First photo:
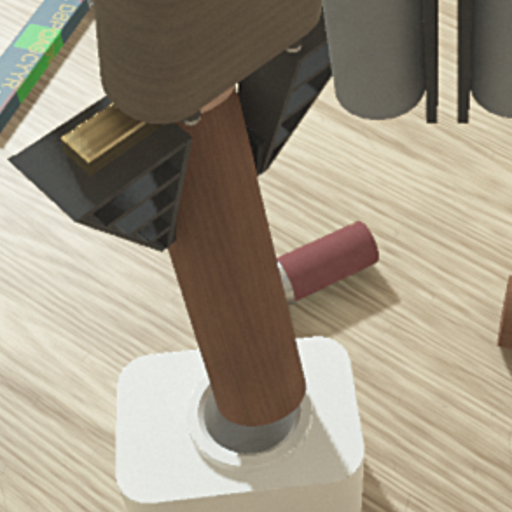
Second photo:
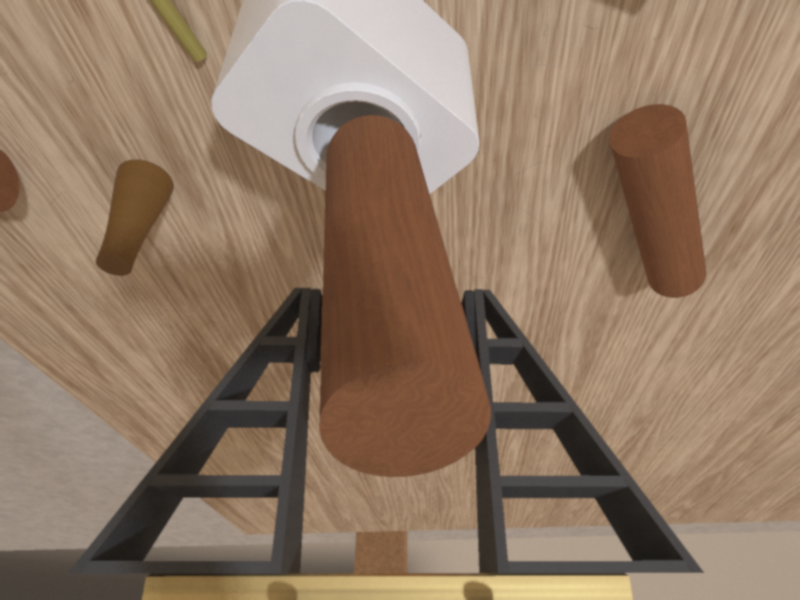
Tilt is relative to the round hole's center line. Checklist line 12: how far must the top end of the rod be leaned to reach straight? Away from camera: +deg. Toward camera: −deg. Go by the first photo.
-16°

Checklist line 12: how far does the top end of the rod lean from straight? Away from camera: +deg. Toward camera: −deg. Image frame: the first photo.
16°

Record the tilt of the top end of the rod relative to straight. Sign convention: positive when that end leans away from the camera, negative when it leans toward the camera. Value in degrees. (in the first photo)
16°

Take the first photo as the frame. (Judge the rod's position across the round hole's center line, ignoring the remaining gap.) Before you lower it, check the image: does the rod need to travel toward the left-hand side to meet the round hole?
Yes

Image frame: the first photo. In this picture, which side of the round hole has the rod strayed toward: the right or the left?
It has strayed toward the right.

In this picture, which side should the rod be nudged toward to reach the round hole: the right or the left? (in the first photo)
It should be nudged toward the left.

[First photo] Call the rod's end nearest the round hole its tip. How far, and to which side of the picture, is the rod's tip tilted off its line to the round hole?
7° to the right

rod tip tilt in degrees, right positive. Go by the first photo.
7

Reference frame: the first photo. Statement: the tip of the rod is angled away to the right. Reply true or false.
true

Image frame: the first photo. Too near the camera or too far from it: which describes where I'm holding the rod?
Too far from it.

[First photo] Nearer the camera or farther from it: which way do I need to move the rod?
Nearer the camera.

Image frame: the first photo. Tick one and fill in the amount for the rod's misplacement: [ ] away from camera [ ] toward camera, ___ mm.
Away from camera, 2.2 mm
